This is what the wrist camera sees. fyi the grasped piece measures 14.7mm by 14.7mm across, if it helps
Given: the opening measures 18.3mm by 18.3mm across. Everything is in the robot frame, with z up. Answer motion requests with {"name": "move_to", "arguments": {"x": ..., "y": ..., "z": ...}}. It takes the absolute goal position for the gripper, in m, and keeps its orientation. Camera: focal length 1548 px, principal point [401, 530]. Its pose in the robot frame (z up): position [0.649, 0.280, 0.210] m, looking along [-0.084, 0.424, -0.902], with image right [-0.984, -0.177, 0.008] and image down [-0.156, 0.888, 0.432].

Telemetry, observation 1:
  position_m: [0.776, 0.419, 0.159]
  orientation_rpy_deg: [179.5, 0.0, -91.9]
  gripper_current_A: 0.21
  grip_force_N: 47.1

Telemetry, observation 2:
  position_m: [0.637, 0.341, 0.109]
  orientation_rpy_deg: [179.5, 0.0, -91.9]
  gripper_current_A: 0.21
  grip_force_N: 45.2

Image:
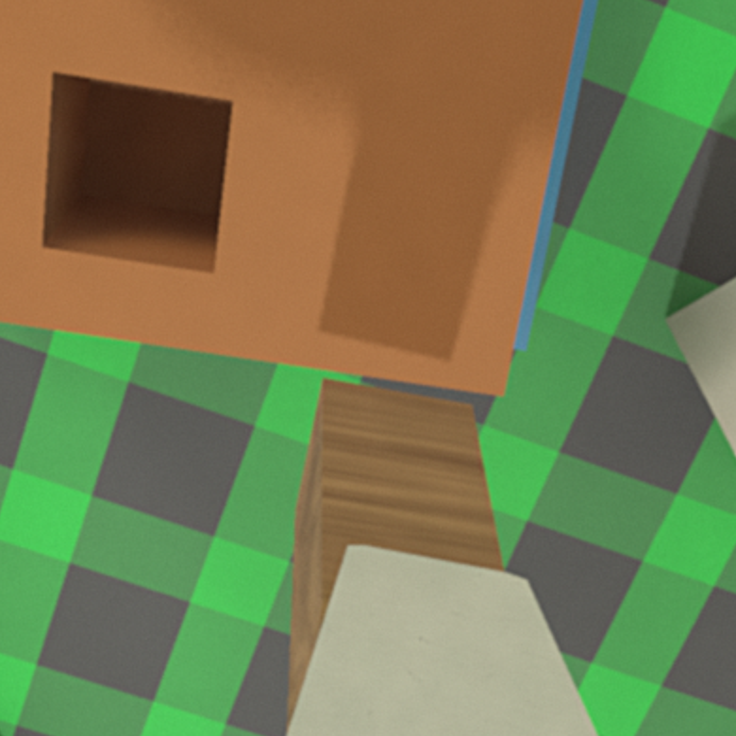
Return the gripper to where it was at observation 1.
{"name": "move_to", "arguments": {"x": 0.776, "y": 0.419, "z": 0.159}}
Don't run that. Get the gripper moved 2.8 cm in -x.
{"name": "move_to", "arguments": {"x": 0.609, "y": 0.341, "z": 0.109}}
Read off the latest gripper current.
0.21 A
